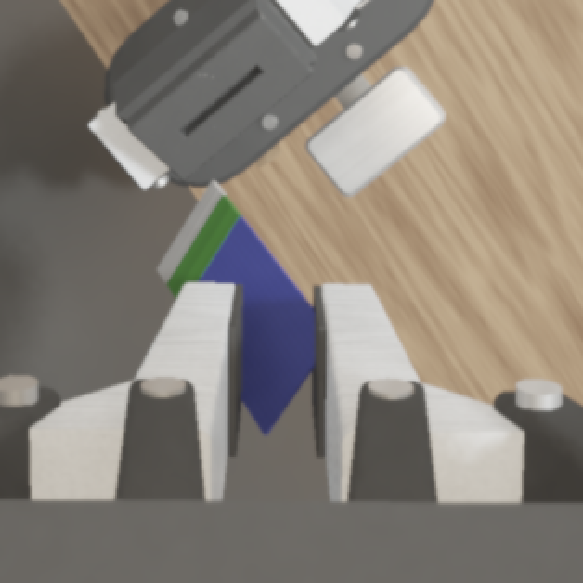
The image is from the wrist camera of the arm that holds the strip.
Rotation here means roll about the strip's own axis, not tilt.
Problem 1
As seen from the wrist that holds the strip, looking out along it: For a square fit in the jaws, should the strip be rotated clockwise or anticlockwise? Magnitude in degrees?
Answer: anticlockwise, 36 degrees
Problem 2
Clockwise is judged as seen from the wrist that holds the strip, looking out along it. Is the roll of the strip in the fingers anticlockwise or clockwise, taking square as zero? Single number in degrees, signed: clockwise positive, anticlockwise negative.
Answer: 36
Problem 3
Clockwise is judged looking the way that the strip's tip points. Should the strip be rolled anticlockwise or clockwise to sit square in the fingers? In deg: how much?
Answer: anticlockwise, 36 degrees
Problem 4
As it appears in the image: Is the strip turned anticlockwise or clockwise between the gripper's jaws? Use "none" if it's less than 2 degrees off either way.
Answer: clockwise
